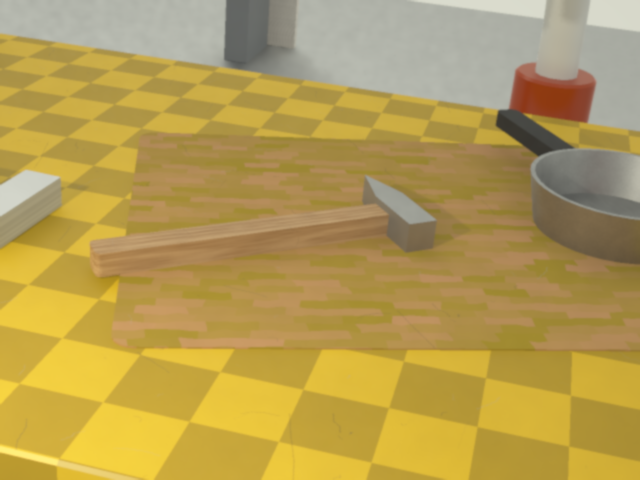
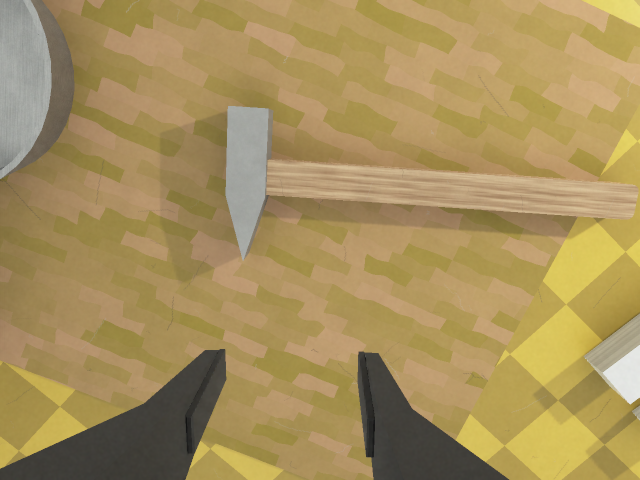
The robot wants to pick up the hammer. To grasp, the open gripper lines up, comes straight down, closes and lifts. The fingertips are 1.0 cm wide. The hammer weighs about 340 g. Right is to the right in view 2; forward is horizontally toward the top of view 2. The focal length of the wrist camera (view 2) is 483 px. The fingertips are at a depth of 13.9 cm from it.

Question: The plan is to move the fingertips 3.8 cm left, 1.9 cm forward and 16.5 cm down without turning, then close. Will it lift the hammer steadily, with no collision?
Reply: Yes.

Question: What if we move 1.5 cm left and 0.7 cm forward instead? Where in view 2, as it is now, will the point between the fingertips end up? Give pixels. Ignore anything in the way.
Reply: (240, 342)

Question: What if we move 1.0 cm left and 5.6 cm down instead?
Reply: (277, 300)

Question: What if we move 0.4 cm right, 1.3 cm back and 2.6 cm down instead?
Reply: (308, 364)

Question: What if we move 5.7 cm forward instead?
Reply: (289, 166)
